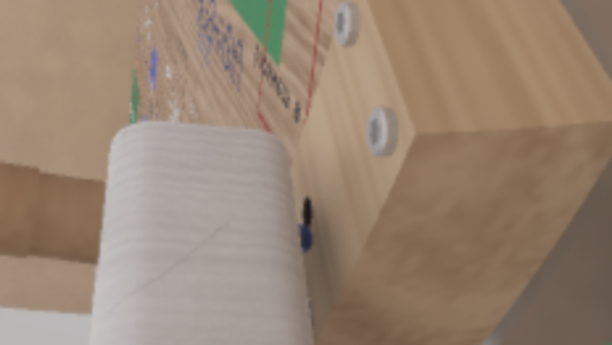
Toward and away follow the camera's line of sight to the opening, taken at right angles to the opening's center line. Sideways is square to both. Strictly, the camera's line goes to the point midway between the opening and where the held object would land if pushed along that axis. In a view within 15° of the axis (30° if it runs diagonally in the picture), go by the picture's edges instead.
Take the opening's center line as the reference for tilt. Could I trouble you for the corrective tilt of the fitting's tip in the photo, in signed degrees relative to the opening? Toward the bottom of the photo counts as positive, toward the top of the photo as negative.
-3°

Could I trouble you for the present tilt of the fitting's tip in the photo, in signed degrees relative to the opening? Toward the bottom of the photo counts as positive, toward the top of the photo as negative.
+3°

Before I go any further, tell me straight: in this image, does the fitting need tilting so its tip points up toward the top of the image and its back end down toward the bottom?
Yes

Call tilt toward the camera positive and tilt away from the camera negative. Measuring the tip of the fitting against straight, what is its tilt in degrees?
-6°

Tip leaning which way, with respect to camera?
Away from the camera.

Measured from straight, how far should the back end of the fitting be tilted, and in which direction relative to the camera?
6°, away from the camera

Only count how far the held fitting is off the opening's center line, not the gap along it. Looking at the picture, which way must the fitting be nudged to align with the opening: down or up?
Up

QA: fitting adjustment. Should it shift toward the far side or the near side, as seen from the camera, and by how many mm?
Far side, 3.2 mm

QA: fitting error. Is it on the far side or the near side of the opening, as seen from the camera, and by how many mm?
Near side, 3.2 mm

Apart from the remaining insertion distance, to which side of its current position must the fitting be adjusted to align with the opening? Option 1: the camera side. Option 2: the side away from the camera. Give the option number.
2
